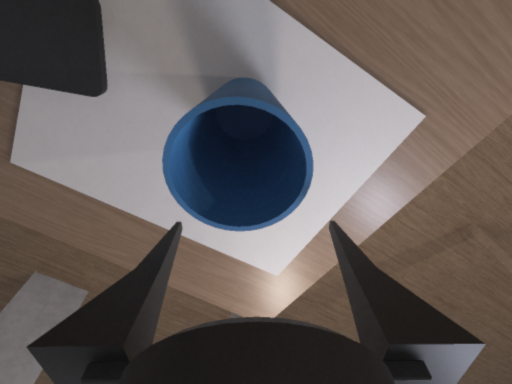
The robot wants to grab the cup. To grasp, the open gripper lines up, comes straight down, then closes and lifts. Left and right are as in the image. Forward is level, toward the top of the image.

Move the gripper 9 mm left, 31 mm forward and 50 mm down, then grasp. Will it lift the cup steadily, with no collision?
Yes.

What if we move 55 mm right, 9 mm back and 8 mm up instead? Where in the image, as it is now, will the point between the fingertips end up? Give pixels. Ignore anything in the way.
[354, 246]

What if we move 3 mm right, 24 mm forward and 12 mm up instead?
[261, 200]

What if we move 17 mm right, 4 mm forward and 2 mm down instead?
[286, 215]

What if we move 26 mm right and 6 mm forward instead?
[303, 215]
